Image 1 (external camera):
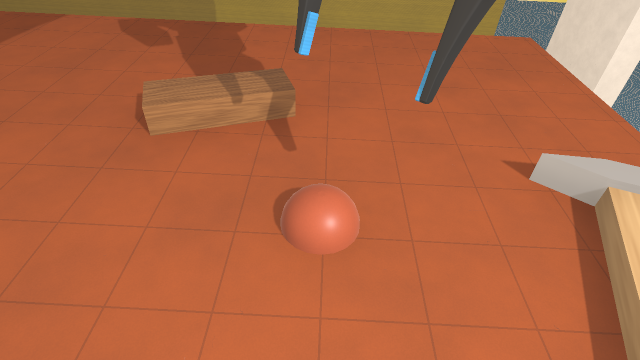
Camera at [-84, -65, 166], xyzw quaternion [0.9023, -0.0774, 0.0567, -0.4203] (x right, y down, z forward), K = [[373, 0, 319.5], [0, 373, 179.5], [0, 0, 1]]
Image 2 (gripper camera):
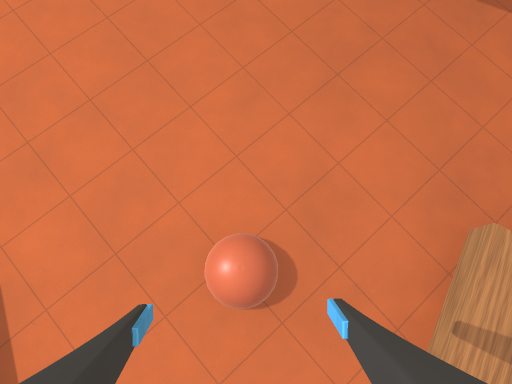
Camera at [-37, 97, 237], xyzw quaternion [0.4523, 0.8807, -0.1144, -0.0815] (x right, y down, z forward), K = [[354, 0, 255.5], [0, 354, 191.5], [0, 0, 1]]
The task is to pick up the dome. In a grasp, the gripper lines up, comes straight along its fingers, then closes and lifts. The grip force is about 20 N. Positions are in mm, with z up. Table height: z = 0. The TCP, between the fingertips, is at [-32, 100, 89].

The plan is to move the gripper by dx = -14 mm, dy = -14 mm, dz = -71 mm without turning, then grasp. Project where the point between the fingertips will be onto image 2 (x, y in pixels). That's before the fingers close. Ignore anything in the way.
[235, 270]

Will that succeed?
No

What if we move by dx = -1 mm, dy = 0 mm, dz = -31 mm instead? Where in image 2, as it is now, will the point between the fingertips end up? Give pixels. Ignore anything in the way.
[242, 305]

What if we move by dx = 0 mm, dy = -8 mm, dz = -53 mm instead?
[228, 295]

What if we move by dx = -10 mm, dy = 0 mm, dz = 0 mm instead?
[255, 288]
